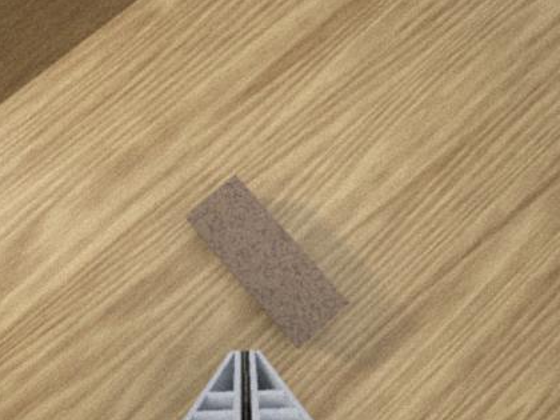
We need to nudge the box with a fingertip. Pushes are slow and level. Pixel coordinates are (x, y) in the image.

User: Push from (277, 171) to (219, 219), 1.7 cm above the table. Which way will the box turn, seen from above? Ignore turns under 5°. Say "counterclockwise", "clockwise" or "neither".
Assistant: counterclockwise

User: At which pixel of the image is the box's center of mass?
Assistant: (263, 261)

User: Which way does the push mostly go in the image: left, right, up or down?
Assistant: left
